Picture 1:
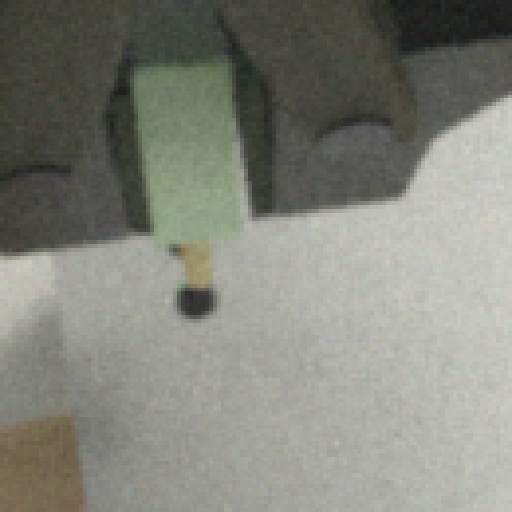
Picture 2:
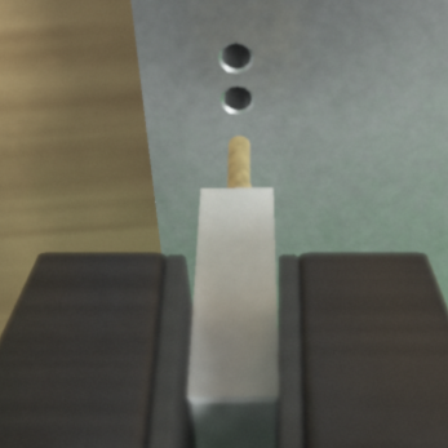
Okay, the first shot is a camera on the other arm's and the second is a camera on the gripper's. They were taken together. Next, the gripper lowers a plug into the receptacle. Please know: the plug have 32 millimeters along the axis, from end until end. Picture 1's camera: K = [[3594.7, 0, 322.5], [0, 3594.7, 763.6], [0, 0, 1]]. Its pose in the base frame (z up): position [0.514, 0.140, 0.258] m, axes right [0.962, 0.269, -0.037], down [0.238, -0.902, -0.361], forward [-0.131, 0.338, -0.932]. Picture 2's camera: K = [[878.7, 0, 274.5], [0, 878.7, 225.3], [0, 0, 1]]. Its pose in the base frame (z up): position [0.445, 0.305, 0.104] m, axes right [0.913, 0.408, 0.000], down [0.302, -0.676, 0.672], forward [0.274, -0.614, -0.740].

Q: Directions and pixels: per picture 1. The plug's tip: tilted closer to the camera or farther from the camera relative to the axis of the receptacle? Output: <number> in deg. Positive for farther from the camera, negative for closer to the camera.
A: 0.3

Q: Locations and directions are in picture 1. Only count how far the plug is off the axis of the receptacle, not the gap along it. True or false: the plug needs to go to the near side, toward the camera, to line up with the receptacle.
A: False

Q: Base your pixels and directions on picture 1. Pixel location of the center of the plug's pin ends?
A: [194, 243]

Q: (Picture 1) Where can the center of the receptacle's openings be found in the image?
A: [190, 268]

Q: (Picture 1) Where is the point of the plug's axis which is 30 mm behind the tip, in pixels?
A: [170, 5]

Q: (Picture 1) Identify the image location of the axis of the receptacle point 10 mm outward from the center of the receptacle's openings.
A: [180, 198]

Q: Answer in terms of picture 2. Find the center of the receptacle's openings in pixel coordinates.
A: [236, 79]

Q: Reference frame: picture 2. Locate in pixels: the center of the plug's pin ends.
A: [239, 165]

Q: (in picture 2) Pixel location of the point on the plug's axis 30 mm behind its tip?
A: [236, 426]

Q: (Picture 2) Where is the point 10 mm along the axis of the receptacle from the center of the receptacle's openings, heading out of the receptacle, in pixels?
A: [233, 137]

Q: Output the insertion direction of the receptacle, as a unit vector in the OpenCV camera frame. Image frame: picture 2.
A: [0.00, -0.67, 0.74]

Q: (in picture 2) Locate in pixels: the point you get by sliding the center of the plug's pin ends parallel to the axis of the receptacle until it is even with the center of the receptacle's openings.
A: [242, 108]

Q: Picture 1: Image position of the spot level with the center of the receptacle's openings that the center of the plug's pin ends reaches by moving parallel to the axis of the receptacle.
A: [203, 309]

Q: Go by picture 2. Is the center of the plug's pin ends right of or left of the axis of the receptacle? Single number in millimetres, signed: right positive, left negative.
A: 0.8
